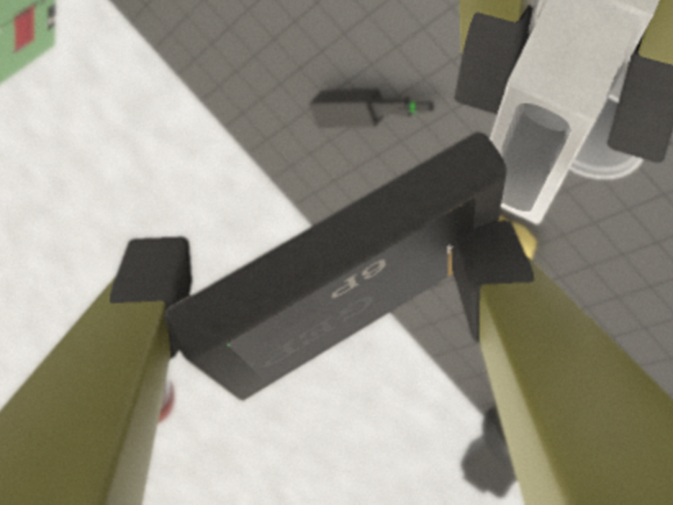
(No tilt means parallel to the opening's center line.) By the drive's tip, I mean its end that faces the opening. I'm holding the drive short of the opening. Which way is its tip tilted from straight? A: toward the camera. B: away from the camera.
A
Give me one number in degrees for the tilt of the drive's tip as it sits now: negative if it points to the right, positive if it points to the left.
-33°
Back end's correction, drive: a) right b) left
a
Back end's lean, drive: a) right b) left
b
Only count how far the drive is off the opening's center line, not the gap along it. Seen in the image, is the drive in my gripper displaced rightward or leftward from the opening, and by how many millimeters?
Leftward, 2.8 mm
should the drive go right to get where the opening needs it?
yes
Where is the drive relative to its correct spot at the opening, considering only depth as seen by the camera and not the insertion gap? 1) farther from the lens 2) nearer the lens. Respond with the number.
2
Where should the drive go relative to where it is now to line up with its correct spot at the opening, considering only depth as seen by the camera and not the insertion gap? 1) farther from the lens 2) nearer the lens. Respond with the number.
1
